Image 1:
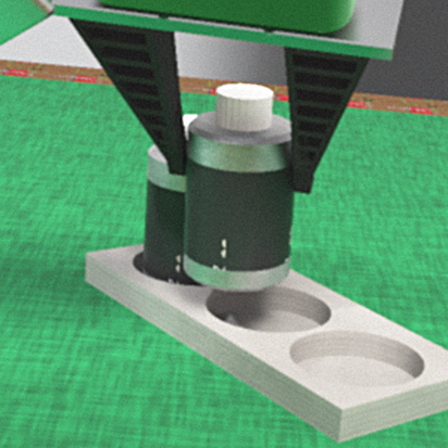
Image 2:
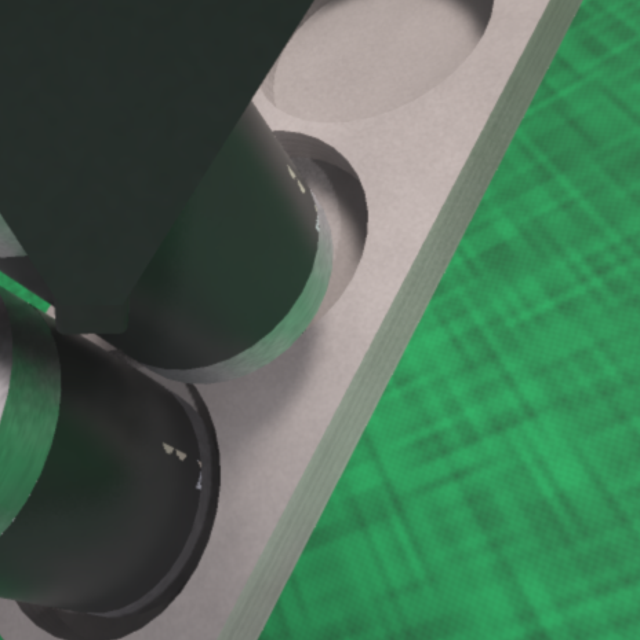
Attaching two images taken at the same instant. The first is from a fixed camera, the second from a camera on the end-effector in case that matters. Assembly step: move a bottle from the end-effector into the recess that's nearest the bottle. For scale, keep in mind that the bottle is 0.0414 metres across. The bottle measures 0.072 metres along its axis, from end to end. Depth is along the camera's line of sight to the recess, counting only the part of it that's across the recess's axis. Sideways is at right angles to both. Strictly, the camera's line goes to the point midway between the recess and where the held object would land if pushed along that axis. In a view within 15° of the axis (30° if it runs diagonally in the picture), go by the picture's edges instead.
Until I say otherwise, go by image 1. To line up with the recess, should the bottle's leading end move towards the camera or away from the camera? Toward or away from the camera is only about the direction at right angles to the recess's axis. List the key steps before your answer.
Image 1: leading end at (236, 272), recess at (268, 307)
Image 2: leading end at (218, 270), recess at (240, 236)
Let g be the gap along the axis, d the offset away from image 1's camera, and s the offset to the right in image 1
s ≈ -13.8 mm
In image 1 it looks 12.6 mm out along the axis: 0.93 g + 0.37 d + 0.01 s = 12.6
In image 2 it looks -6.9 mm across the axis (right is positive): -0.95 d + 0.31 s = -6.9
Solving: g = 12.6 mm, d = 2.8 mm
=> Towards

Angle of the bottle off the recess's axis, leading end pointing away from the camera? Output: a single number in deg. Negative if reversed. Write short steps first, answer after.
If it were straight, the bottle would be seen about 70° from end-on
It's seen about 67° from end-on
Its rear end leans 70 - 67 = 3° towards the camera, so its leading end points away from the camera
=> +3

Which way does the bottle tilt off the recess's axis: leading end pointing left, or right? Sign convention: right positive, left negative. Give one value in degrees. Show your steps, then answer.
Leading end at (236, 272)
50 mm back along its center line: (242, 150)
If it were straight, that would be at (246, 148)
The difference has a component of 4.1 px left
At about 2.67 px/mm, that's 4.1 / 2.67 = 1.5 mm
Its rear end leans asin(1.5 / 50) = 2° that way, so its leading end points right
=> +2
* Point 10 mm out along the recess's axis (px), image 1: (270, 284)
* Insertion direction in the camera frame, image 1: [-0.10, 0.91, 0.39]
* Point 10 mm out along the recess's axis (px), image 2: (216, 211)
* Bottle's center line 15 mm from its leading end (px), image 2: (178, 230)
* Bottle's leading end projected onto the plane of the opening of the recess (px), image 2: (249, 298)
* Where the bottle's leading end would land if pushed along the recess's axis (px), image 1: (234, 302)
